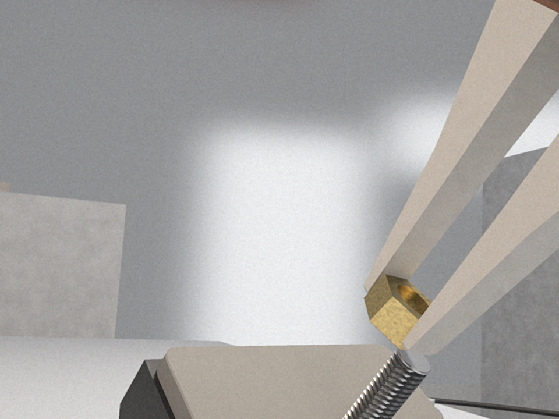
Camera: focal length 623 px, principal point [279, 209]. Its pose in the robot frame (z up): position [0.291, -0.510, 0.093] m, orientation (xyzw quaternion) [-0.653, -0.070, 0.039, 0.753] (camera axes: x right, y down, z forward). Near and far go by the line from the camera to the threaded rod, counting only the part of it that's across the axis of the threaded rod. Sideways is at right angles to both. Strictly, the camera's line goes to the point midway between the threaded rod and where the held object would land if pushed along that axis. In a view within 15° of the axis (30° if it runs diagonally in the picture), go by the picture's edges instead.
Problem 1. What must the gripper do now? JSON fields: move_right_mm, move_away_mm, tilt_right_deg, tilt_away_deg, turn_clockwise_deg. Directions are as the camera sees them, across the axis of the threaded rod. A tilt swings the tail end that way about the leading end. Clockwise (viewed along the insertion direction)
{"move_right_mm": 14.4, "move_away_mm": 8.5, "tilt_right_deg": -6, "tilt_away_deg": -4, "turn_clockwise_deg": 0}
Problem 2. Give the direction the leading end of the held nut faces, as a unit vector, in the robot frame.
[-0.60, 0.37, -0.71]
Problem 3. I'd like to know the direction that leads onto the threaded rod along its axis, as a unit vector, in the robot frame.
[-0.50, 0.42, -0.75]
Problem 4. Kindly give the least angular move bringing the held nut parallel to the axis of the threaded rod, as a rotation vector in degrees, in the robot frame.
[1, -6, -4]
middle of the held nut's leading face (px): [391, 324]
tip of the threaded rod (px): [414, 358]
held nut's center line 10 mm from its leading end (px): [408, 307]
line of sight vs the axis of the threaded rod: 63°
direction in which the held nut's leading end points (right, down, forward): [-0.58, 0.74, 0.35]
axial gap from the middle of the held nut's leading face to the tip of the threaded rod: 9.4 mm
